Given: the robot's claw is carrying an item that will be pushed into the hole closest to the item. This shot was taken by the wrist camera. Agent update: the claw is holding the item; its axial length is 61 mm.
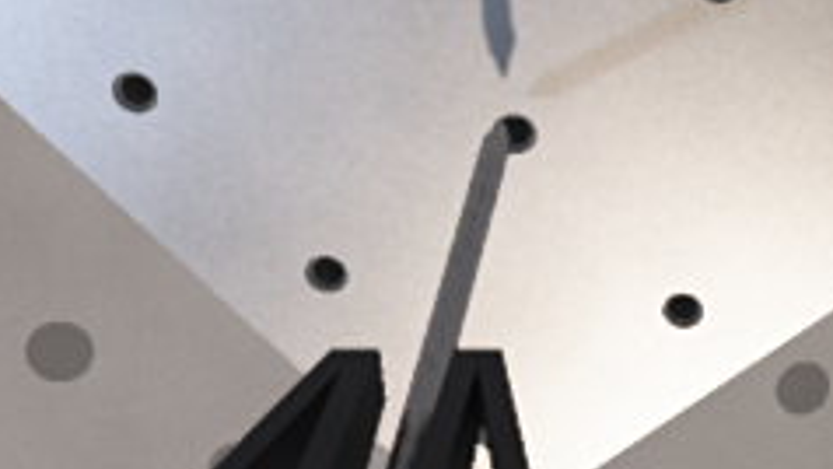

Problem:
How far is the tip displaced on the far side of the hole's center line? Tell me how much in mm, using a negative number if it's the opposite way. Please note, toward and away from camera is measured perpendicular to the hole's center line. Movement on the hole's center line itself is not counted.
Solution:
-2.5

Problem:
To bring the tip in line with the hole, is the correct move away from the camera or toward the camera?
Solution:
Away
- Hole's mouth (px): (514, 133)
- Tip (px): (502, 124)
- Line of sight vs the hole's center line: 27 degrees
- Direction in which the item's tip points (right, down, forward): [-0.02, -0.52, 0.85]
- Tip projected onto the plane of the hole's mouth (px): (506, 107)
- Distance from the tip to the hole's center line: 2.9 mm
